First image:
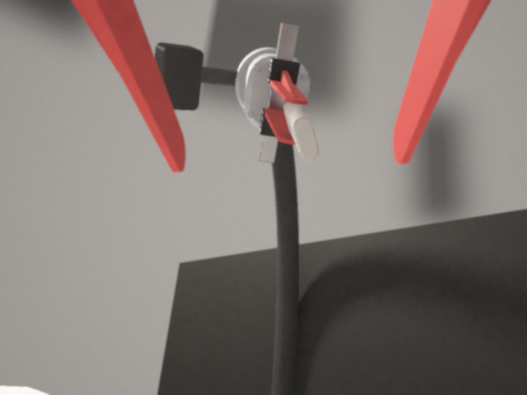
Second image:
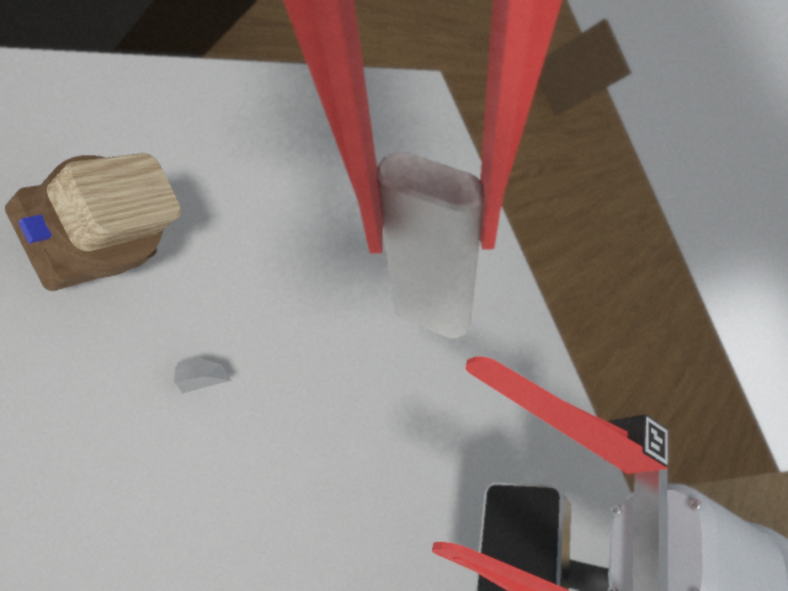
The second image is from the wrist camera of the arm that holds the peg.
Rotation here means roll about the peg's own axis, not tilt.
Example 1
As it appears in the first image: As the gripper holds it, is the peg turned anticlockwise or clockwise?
Anticlockwise
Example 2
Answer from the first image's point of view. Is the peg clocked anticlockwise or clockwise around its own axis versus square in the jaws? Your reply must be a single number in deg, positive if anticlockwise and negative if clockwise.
25.7
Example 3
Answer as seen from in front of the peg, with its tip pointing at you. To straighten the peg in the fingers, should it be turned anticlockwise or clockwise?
Clockwise
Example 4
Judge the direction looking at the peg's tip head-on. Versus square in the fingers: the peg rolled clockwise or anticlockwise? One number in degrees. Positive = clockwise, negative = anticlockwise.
-25.7
